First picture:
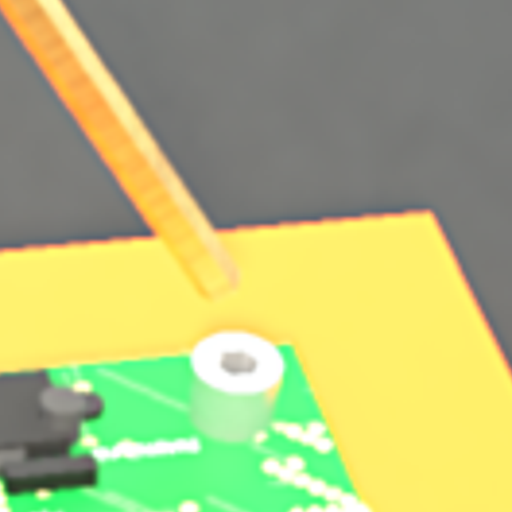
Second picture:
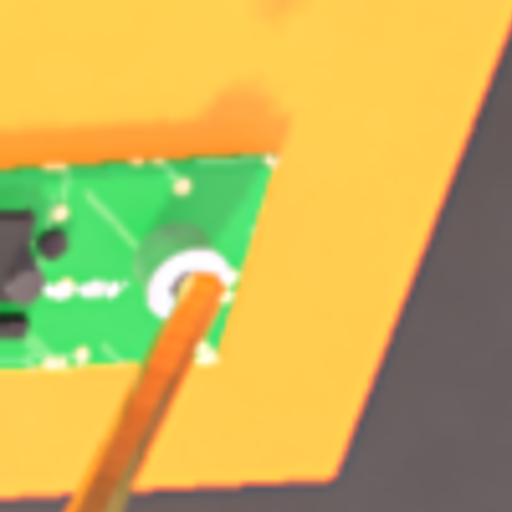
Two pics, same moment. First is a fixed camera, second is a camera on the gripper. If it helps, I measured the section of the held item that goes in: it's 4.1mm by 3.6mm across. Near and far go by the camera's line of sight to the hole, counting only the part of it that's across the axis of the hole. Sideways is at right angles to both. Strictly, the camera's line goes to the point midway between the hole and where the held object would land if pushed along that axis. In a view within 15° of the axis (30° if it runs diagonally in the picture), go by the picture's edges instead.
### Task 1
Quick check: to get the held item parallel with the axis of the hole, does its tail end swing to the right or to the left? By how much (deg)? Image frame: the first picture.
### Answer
29° right
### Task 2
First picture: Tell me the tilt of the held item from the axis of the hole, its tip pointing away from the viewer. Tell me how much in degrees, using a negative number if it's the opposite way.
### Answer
14
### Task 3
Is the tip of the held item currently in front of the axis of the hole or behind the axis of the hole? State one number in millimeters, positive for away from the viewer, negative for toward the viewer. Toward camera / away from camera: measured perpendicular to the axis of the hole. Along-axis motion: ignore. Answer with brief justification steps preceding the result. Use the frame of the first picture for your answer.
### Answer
The first picture: tip at [221, 286], hole at [237, 362]
The second picture: tip at [205, 284], hole at [188, 286]
Let g be the gap along the axis, d the offset away from the first picture's camera, and s the offset to the right in the first picture
s ≈ -2.2 mm
In the first picture it looks 6.4 mm out along the axis: 0.77 g + 0.63 d = 6.4
In the second picture it looks 0.7 mm out along the axis: 0.62 g - 0.43 d + 0.65 s = 0.7
Solving: g = 5.7 mm, d = 3.2 mm
=> 3.2
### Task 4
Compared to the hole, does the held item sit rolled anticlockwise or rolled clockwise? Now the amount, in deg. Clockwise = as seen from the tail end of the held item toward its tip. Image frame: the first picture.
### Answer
Unclear from this view: probably between 4° clockwise and 25° anticlockwise. A closer look or another angle would help.
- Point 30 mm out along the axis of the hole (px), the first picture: [275, 81]
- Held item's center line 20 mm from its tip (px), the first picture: [123, 142]
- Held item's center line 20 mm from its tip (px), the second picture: [148, 399]
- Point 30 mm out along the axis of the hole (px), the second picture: [298, 471]
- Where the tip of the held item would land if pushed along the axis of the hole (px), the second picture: [186, 253]
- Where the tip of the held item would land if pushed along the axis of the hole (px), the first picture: [215, 337]
